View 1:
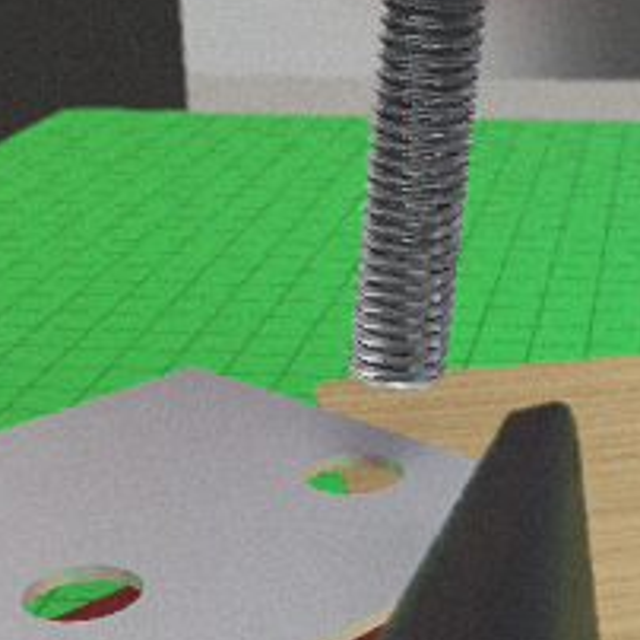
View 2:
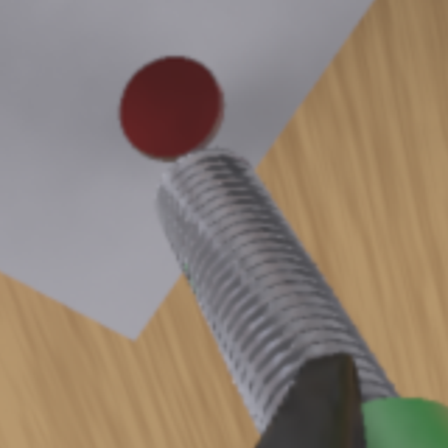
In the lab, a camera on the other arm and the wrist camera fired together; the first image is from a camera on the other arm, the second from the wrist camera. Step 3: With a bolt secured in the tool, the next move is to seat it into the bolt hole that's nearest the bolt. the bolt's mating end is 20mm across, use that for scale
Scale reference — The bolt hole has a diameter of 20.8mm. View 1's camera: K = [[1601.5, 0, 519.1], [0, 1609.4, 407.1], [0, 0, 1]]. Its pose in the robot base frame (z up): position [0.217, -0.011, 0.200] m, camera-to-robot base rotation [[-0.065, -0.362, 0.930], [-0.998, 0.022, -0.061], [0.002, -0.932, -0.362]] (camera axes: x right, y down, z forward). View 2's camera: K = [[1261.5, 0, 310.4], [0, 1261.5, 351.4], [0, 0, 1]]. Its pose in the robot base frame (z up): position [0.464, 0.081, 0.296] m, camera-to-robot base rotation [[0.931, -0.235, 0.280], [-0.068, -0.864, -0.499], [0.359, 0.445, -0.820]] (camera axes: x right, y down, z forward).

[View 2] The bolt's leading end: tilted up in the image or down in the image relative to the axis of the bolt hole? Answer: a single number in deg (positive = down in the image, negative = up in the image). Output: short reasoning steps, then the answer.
Leading end at (207,195)
50 mm back along its center line: (293,351)
If it were straight, that would be at (306,313)
The difference has a component of 37.0 px down in the image
At about 5.99 px/mm, that's 37.0 / 5.99 = 6.2 mm
Its back end leans asin(6.2 / 50) = 7° that way, so its leading end points up in the image
So: -7

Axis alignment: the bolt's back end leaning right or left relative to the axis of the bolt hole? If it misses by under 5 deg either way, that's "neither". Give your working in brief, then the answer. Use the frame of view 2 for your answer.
Leading end at (207,195)
50 mm back along its center line: (293,351)
If it were straight, that would be at (306,313)
The difference has a component of 12.7 px left
At about 6.43 px/mm, that's 12.7 / 6.43 = 2.0 mm
Its back end leans asin(2.0 / 50) = 2° that way, so its leading end points right
So: neither

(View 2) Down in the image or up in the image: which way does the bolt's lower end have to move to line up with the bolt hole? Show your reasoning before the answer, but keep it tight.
Leading end at (207,195), bolt hole at (172,109)
Gap along the axis ≈ 21.9 mm
Pushed straight in, it lands at (174,156)
Its miss has a component of 47.0 px down in the image
Scale that way ≈ 5.02 px/mm
Offset = 47.0 / 5.02 = 9.4 mm
So: up
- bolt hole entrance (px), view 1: (353,473)
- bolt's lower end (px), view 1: (396,371)
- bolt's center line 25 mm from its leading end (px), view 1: (409,251)
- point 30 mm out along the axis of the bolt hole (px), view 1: (348,332)
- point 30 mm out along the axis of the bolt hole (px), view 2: (220,160)
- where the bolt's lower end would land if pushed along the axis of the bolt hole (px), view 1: (399,473)

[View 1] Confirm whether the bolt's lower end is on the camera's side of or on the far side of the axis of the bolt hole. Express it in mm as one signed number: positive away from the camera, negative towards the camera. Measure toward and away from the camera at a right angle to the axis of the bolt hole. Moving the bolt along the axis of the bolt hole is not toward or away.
-1.2

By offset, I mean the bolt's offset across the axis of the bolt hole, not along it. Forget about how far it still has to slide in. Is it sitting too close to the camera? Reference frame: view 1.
Yes

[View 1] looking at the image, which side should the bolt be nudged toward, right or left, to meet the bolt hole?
left

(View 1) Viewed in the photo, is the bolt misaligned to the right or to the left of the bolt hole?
Right
